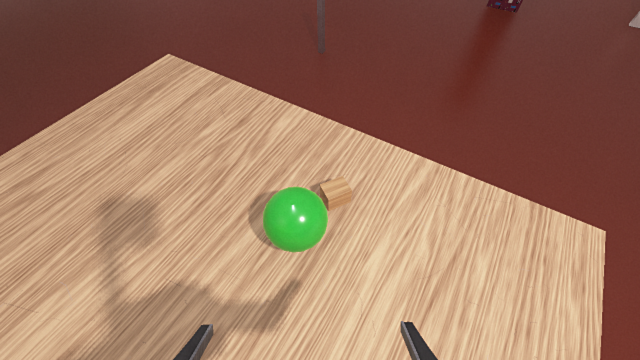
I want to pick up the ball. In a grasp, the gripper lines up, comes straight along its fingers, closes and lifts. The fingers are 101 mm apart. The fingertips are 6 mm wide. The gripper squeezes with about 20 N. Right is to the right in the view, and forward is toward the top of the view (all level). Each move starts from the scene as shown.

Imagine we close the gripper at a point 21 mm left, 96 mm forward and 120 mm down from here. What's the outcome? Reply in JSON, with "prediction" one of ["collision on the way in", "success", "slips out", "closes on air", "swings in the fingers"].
{"prediction": "slips out"}

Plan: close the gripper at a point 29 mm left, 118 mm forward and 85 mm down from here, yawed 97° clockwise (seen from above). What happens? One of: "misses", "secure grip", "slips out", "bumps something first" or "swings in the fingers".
secure grip

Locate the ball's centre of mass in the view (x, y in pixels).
(295, 219)

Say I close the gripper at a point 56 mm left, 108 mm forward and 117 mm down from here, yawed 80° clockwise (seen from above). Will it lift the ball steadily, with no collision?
No

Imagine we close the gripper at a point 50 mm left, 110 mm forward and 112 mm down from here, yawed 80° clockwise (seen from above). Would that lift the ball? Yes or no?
No

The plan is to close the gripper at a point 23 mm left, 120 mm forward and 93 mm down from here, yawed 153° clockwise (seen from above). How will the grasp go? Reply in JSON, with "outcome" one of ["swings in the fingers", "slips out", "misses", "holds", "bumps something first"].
{"outcome": "holds"}
